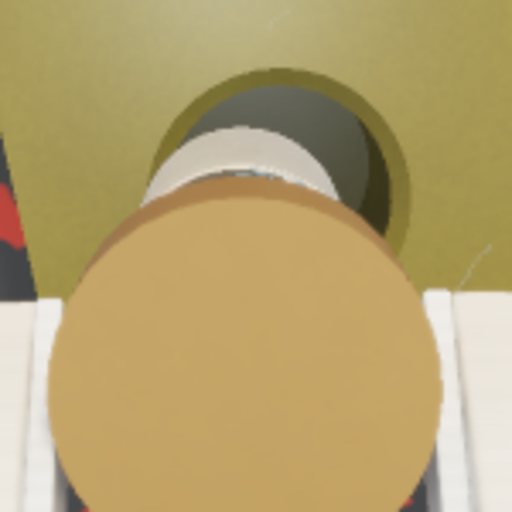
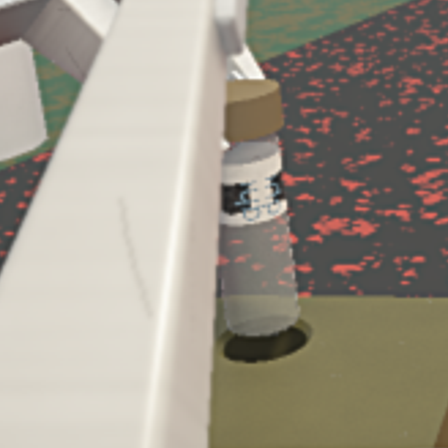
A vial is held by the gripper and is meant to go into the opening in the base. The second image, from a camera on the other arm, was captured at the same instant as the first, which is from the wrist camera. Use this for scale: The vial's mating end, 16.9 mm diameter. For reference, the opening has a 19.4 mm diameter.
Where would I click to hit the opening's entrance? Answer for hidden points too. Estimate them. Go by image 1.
(278, 204)
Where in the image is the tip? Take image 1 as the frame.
(241, 229)
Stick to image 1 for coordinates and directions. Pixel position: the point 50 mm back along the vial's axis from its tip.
(243, 371)
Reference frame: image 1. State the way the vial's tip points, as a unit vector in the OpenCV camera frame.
[0.02, -0.33, 0.94]
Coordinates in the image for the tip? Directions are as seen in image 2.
(263, 322)
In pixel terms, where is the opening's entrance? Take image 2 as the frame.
(264, 338)
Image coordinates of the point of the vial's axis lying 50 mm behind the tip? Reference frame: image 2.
(237, 114)
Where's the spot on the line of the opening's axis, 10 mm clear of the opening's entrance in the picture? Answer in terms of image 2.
(258, 297)
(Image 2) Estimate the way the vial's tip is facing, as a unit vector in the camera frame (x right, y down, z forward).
[0.10, 0.98, 0.19]
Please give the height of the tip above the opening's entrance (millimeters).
2.2 mm
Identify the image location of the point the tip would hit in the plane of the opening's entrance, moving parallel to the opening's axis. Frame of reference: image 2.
(264, 330)
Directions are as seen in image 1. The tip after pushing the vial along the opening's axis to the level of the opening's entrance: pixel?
(240, 225)
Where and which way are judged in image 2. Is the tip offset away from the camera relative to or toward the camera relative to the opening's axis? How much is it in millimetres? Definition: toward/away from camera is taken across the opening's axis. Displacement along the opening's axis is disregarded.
Away, 3.6 mm
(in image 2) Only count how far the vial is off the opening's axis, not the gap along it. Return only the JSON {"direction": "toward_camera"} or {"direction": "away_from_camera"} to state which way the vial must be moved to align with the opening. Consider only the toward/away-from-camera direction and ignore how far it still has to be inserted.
{"direction": "toward_camera"}
